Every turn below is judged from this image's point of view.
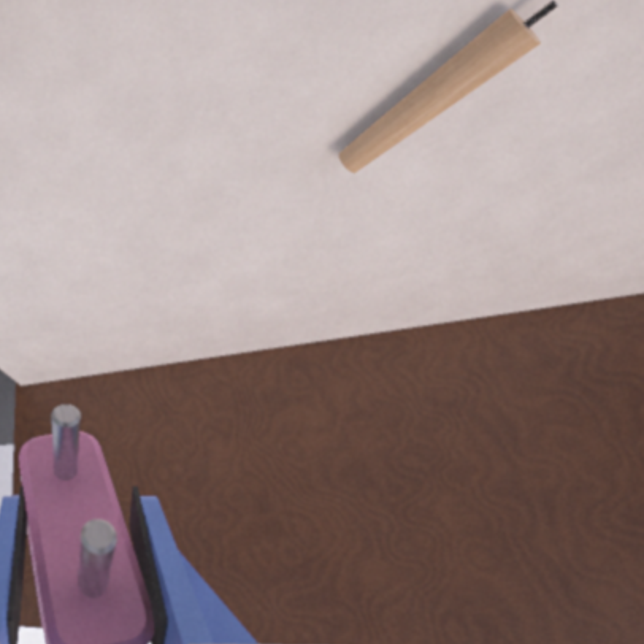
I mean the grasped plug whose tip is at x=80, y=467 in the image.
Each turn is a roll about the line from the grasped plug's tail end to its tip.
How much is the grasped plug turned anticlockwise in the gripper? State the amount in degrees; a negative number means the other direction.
11.0
